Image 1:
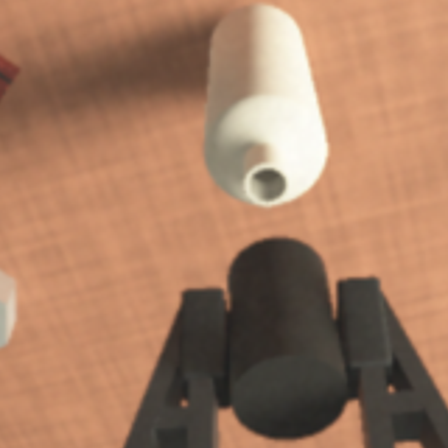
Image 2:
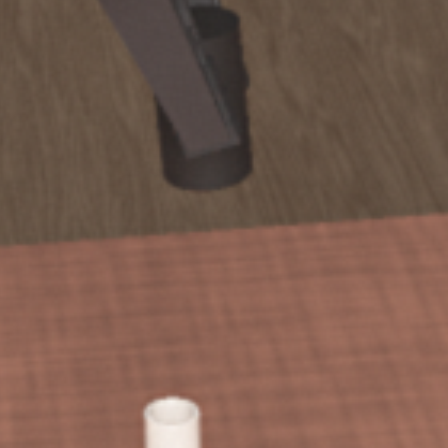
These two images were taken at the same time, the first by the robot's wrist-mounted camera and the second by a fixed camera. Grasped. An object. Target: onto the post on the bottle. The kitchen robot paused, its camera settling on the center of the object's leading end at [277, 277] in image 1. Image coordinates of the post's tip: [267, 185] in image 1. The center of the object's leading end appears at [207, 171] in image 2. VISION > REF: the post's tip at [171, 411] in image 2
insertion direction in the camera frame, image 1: [-0.05, -0.56, 0.82]
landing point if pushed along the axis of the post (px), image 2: [215, 413]
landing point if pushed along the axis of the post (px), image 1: [266, 151]
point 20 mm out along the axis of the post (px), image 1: [270, 228]

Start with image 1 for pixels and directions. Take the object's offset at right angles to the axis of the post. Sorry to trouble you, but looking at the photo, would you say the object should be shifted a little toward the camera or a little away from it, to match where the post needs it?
away

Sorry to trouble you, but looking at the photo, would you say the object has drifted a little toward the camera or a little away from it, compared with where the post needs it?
toward
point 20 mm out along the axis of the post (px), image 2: [168, 321]

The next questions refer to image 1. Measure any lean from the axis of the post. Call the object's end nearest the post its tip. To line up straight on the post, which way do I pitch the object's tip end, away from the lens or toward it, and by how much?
Away from the lens, 3.5°
